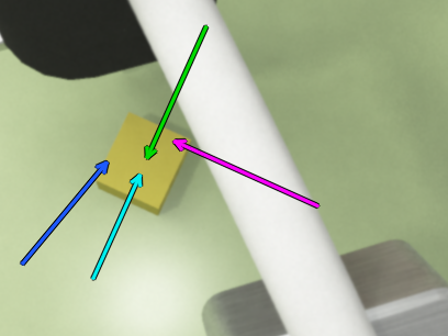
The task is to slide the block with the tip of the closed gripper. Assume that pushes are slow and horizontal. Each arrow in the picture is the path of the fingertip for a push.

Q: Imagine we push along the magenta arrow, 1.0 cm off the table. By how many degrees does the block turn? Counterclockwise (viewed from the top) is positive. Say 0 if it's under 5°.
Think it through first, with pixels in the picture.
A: The push goes from (317, 205) to (175, 141).
In the picture, it goes mostly left.
The center of mass is at (143, 164).
The push's line passes above the center of mass.
Pushing left, above the center of mass, turns it counterclockwise.
Answer: 27
